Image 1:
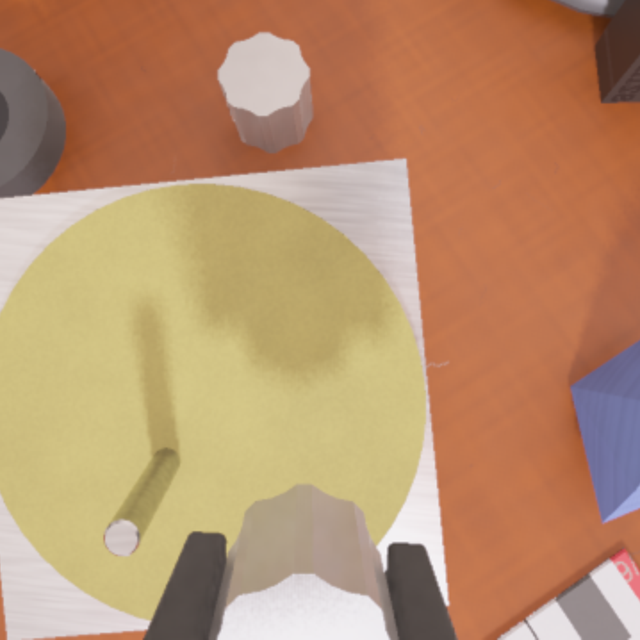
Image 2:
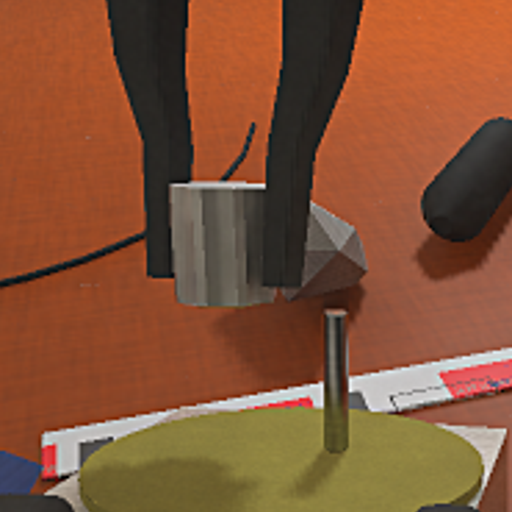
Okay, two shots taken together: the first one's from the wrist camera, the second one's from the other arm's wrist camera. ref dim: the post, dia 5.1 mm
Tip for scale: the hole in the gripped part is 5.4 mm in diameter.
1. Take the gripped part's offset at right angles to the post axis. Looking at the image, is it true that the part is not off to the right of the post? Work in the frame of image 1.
No
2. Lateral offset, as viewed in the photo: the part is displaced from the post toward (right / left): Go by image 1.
Right
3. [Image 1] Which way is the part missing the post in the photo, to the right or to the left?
It's missing it to the right.
